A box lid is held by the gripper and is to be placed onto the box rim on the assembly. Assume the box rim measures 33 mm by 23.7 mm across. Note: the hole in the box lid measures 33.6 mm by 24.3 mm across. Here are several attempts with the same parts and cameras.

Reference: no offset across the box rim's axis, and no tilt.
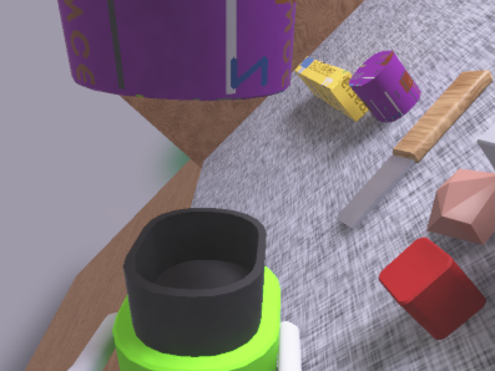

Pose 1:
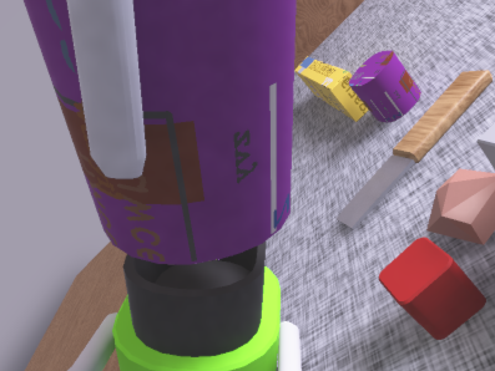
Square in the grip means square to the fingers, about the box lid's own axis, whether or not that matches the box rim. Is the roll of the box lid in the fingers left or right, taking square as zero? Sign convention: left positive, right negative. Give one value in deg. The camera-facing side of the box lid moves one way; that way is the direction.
-26

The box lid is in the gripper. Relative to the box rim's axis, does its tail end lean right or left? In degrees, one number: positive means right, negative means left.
-5

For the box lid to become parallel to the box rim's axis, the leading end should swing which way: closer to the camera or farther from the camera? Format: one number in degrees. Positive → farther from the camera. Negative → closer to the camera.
-10

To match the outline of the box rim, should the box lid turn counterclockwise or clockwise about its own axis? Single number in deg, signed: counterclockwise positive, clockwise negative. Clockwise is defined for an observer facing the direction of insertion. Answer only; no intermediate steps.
-26

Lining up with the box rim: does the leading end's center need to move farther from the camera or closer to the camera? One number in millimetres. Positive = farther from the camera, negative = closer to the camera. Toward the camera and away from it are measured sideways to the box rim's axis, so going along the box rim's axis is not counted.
+2.9
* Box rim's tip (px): [200, 244]
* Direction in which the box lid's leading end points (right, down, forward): [0.00, 0.70, 0.71]

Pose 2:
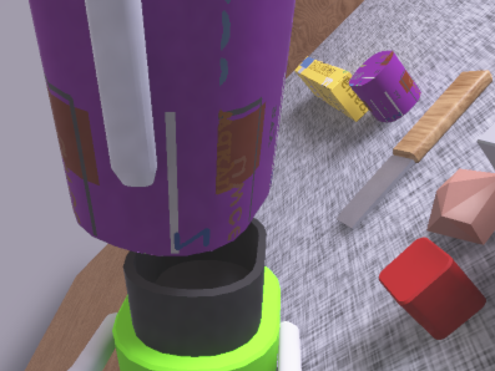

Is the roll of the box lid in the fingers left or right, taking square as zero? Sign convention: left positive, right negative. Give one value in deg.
+15

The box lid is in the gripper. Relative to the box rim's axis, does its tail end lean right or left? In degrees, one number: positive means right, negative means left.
+3

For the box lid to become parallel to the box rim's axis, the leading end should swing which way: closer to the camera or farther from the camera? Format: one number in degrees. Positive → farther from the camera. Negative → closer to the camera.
-8

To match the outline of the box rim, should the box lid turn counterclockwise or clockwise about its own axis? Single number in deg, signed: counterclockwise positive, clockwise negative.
+15

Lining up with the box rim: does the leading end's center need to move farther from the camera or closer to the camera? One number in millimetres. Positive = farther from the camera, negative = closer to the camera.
-2.8
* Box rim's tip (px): [200, 244]
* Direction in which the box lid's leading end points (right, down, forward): [-0.12, 0.74, 0.66]

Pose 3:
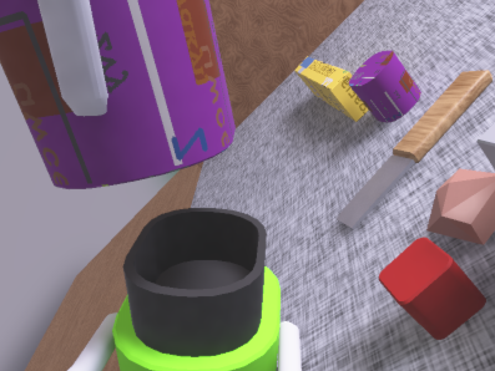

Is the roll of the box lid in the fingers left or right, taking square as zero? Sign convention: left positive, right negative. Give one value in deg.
0

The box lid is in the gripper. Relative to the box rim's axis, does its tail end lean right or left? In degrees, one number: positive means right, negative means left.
-12

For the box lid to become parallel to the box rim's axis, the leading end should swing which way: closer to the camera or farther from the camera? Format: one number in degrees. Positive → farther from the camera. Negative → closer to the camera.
+7

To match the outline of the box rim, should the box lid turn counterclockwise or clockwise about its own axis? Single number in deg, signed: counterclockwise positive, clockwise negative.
-4

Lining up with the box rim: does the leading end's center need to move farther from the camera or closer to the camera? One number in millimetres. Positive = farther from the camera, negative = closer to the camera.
-5.4
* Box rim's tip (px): [200, 244]
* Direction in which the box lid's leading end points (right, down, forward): [0.17, 0.85, 0.50]

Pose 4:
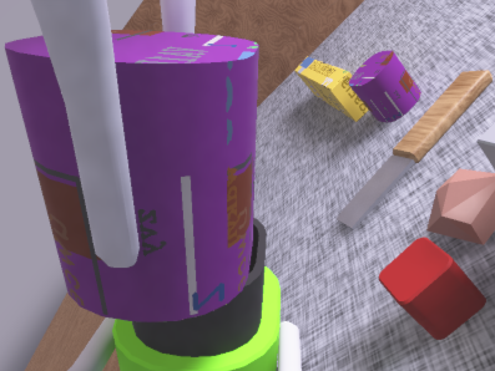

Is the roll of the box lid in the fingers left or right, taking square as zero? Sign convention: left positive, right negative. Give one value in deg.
0

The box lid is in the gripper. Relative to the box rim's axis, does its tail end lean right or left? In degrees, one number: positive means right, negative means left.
0

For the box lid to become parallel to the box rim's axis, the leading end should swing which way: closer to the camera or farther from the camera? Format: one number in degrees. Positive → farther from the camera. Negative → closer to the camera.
0

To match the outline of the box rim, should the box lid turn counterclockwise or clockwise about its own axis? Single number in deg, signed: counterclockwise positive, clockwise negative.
0

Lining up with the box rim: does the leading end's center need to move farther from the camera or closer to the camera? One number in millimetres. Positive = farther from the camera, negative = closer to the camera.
+3.6
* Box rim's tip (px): [200, 244]
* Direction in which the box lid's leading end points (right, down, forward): [-0.05, 0.82, 0.57]

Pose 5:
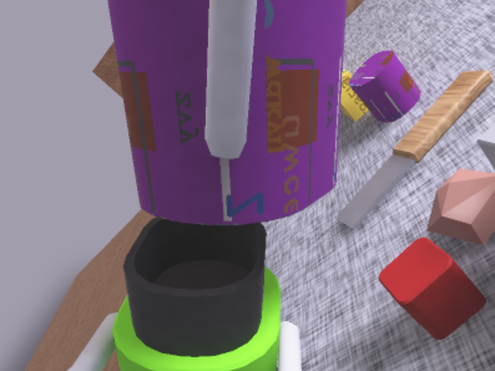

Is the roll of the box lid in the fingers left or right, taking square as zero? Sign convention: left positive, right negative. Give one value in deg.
+25

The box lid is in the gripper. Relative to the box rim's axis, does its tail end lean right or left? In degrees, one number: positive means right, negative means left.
-3

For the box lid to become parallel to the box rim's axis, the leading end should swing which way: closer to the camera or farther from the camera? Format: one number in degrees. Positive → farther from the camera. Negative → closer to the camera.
+7

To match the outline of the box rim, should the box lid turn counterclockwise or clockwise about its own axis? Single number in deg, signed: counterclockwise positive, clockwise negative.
+25

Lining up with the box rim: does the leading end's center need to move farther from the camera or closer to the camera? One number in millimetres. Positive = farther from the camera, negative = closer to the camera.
-1.9
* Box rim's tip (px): [200, 244]
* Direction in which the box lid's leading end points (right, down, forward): [0.01, 0.88, 0.47]
